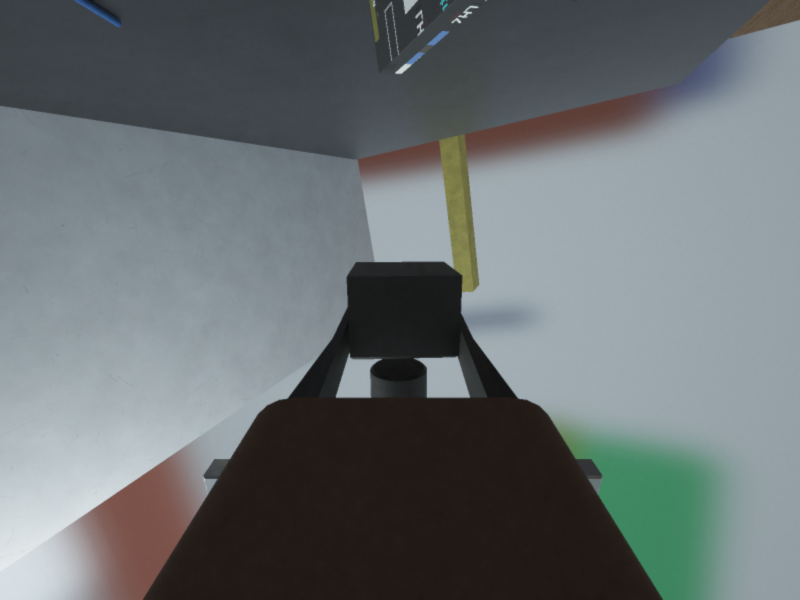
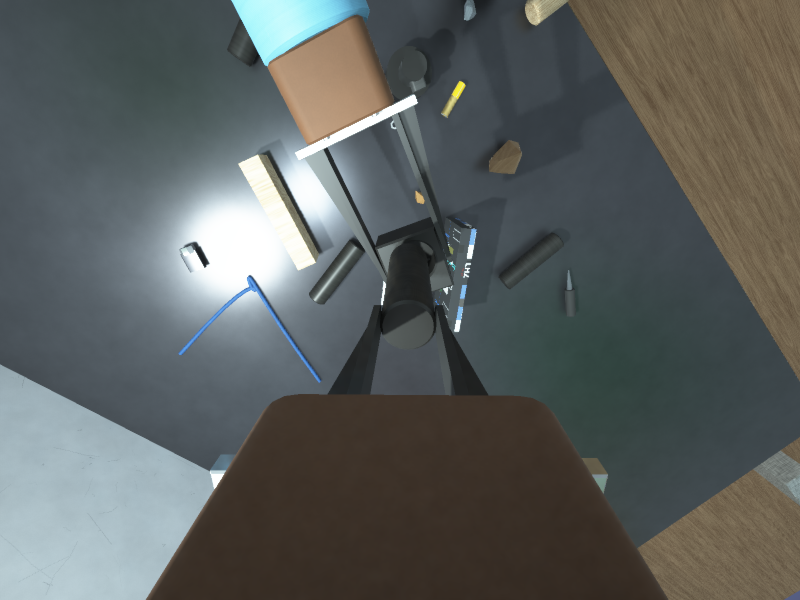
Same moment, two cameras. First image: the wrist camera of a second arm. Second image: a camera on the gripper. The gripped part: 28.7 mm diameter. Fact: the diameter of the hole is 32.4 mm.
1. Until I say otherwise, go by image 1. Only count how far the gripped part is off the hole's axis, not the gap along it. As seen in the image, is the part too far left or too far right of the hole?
Too far left

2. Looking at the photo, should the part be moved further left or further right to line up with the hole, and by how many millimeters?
Further right, 4 mm

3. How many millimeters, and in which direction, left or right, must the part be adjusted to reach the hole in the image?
4 mm, right

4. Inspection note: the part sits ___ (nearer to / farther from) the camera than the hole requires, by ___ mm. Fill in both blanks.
Nearer to, 6 mm
